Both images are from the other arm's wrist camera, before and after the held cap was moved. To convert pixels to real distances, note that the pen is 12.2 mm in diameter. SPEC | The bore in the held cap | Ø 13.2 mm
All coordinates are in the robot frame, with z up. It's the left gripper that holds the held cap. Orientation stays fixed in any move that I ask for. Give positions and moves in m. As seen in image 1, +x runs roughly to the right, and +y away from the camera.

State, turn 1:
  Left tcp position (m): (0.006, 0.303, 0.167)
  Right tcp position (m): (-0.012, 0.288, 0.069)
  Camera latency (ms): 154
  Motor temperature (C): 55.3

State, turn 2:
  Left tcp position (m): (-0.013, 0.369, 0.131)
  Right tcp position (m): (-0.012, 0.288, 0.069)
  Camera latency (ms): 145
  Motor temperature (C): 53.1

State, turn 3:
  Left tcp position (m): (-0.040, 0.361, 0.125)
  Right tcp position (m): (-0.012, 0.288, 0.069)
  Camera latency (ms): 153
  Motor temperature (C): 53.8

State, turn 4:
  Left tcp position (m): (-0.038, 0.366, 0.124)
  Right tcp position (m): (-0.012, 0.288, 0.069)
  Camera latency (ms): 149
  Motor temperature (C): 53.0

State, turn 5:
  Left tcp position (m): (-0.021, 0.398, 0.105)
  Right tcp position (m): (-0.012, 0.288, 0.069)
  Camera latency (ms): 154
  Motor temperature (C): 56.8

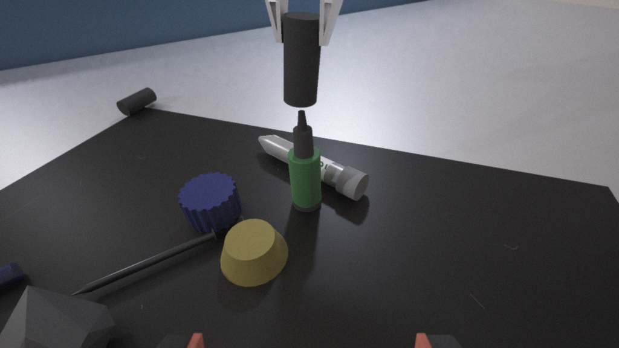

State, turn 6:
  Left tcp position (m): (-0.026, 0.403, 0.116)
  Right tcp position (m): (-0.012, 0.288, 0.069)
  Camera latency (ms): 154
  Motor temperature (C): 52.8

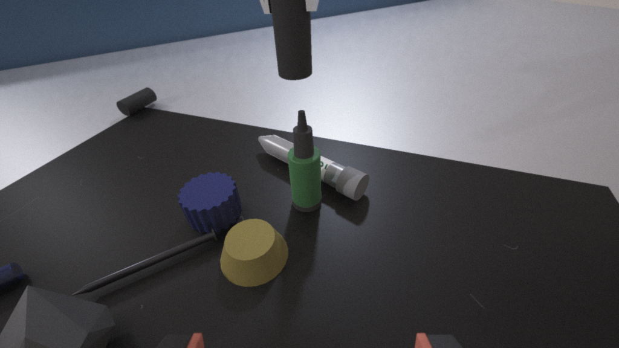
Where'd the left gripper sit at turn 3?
(-0.040, 0.361, 0.125)
